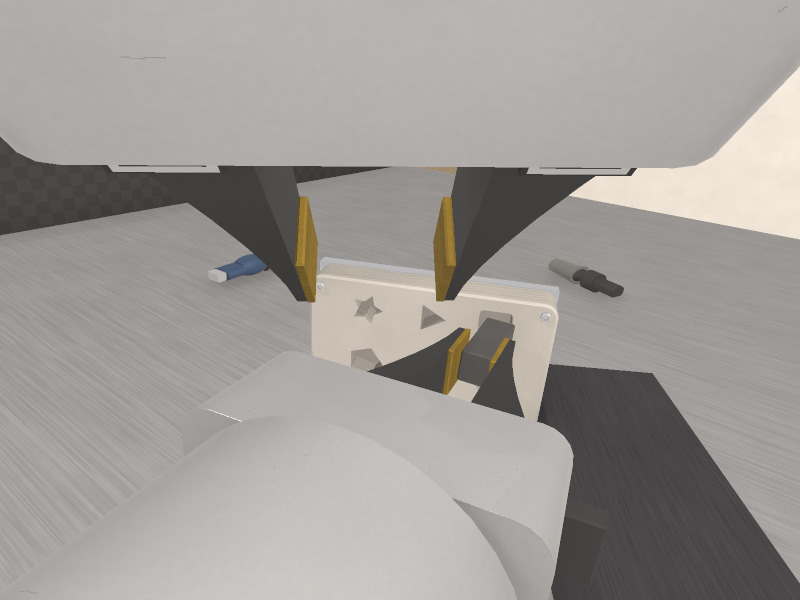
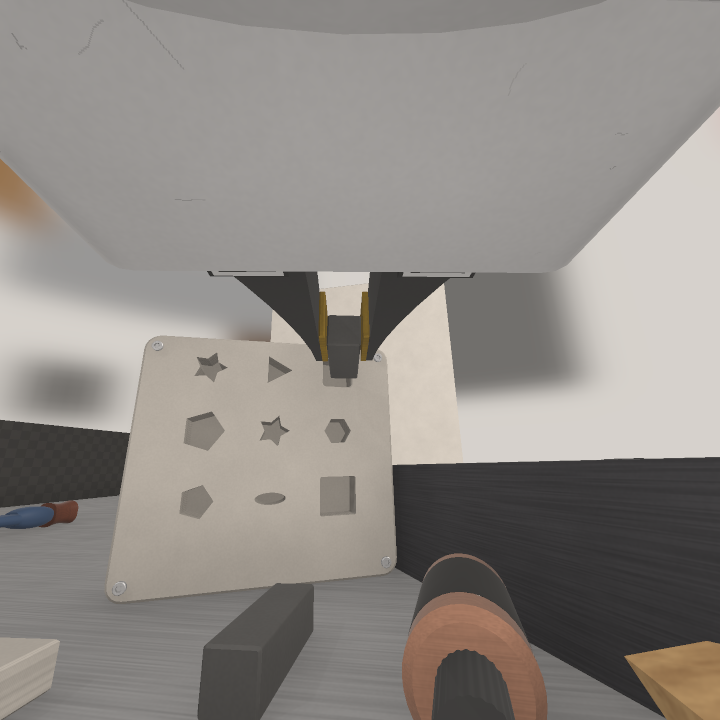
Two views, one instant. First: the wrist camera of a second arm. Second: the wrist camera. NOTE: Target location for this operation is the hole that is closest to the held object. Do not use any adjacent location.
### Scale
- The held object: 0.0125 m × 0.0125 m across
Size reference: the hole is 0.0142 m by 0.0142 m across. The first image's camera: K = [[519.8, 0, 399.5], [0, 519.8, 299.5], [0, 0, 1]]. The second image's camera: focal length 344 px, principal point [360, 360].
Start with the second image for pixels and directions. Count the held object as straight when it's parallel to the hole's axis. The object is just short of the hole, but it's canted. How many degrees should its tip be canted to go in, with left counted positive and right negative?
+12°

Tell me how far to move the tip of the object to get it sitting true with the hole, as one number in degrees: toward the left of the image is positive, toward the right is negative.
12°

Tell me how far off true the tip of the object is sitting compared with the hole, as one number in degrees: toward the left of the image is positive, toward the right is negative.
-12°

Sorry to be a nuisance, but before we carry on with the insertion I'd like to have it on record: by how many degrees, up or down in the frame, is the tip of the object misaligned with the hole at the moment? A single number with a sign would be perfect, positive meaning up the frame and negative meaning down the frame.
-4°

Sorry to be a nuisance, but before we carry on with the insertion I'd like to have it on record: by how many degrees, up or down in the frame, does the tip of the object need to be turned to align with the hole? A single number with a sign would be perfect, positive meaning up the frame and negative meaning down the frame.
+4°

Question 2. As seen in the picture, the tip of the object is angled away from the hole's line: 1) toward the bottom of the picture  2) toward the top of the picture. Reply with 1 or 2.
1

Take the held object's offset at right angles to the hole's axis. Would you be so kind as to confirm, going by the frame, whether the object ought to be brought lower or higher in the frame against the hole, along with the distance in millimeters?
Lower, 1 mm

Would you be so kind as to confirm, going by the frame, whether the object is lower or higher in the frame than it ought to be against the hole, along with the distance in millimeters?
Higher, 1 mm

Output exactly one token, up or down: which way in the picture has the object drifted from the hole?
up

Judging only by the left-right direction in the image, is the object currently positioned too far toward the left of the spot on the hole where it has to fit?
No

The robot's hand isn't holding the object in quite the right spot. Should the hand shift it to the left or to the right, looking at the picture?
It should shift it to the left.

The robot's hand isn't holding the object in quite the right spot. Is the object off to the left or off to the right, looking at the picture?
It's off to the right.
